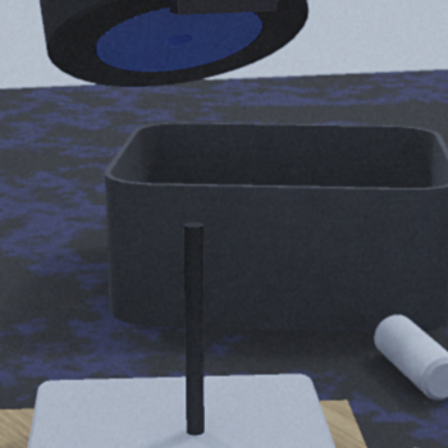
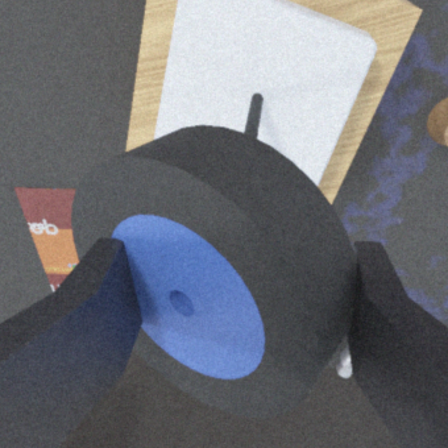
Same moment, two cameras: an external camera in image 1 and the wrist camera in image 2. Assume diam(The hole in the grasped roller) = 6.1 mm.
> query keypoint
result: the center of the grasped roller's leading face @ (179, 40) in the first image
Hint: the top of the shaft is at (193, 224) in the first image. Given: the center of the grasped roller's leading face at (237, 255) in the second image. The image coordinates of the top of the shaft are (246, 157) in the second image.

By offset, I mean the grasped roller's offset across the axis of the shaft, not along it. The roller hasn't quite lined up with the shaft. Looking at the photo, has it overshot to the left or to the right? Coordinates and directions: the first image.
It has overshot to the left.
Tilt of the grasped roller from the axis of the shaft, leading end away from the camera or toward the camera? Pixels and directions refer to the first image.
toward
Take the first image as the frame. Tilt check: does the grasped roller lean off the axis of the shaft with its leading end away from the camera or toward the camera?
toward
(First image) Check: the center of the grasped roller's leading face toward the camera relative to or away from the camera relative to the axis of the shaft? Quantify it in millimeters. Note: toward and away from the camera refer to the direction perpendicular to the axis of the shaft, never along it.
toward, 2.4 mm
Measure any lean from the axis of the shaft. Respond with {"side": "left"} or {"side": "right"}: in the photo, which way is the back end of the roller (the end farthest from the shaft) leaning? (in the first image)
{"side": "left"}
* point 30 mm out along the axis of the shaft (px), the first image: (192, 95)
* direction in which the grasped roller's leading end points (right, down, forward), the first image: [0.16, 0.98, -0.11]
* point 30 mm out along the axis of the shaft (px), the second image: (236, 211)
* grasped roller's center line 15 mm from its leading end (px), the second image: (192, 293)
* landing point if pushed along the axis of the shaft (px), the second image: (251, 168)
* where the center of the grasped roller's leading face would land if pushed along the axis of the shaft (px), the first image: (181, 227)
